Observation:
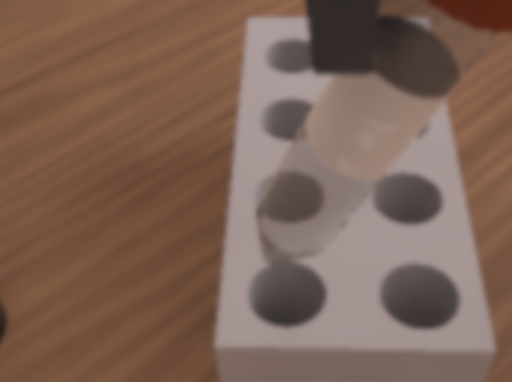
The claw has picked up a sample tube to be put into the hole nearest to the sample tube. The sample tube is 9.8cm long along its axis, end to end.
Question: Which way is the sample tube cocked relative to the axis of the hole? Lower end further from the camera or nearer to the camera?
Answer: Further
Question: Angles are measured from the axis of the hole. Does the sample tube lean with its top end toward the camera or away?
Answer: toward
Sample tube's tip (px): (270, 256)
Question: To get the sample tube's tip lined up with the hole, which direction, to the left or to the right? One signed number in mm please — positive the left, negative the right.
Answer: -4.0
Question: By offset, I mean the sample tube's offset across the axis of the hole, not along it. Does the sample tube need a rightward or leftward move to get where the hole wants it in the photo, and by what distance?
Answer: Rightward, 4.0 mm
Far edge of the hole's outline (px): (285, 261)
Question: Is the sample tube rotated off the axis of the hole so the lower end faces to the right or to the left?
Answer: Left
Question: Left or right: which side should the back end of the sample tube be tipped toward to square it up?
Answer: Left
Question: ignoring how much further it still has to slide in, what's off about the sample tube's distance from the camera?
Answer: it's too far
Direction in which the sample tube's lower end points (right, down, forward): [-0.34, 0.55, 0.77]
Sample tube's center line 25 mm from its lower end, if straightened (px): (268, 189)
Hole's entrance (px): (286, 293)
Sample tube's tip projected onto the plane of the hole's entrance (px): (271, 284)
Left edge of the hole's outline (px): (247, 293)
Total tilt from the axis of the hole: 22°
